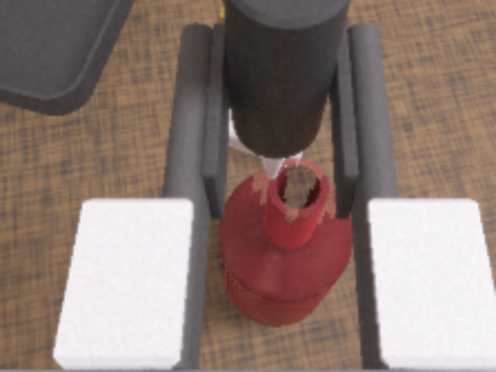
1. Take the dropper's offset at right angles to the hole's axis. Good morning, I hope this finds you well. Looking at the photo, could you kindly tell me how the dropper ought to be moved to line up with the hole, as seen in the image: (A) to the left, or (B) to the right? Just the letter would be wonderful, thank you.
B

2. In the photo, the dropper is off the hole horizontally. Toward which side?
The left side

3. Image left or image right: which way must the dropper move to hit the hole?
Image right
